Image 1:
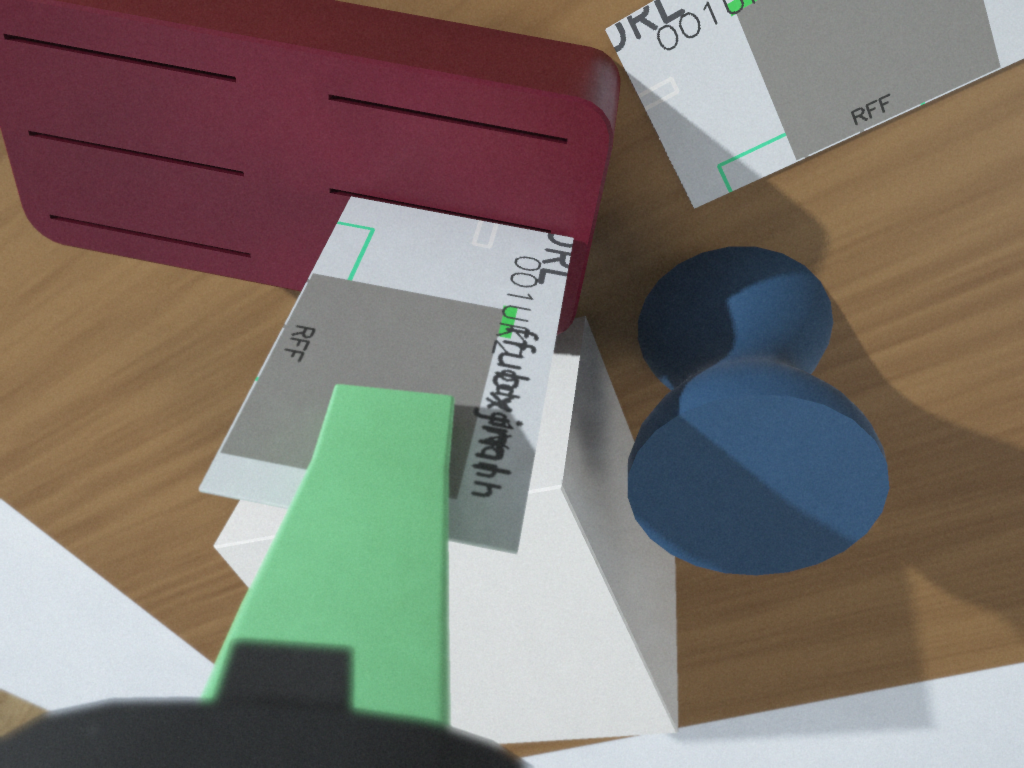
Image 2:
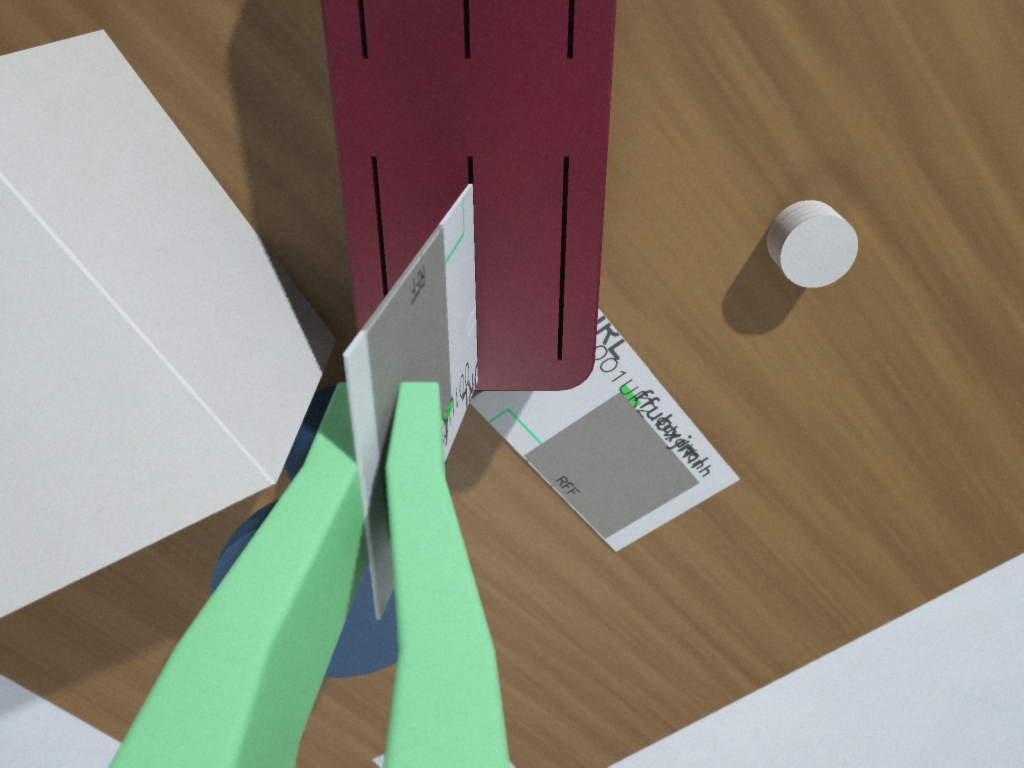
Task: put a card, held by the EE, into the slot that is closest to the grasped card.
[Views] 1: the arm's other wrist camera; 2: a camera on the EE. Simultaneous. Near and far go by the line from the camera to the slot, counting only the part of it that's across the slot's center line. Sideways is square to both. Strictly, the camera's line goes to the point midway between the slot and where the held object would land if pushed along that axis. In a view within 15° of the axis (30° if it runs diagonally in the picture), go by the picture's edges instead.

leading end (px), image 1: (461, 218)
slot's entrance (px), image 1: (439, 211)
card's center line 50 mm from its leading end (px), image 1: (410, 367)
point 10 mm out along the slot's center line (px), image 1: (430, 230)
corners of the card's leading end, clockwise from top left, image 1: (356, 197), (567, 236), (567, 239), (357, 200)
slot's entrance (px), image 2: (473, 265)
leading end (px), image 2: (473, 288)
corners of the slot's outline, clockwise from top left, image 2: (467, 161), (472, 161), (477, 356), (473, 356)
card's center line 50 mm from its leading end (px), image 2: (422, 388)
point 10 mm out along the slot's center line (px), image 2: (471, 280)
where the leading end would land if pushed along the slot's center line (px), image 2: (474, 286)
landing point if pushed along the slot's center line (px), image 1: (463, 215)

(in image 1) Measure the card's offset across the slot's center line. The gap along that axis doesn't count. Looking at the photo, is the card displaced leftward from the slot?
No

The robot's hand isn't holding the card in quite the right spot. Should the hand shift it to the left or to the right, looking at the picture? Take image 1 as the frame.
It should shift it to the left.

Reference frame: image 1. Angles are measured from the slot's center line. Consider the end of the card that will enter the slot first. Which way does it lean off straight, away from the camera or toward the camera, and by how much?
Toward the camera, 9°

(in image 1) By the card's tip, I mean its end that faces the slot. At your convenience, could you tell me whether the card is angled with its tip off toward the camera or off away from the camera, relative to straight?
Toward

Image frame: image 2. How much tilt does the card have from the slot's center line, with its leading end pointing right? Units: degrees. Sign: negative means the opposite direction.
9

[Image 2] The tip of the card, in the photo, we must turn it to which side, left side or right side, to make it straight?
left

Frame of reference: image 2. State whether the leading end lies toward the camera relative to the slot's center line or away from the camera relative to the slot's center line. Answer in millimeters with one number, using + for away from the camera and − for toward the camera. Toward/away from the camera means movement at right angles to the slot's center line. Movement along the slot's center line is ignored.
5.7
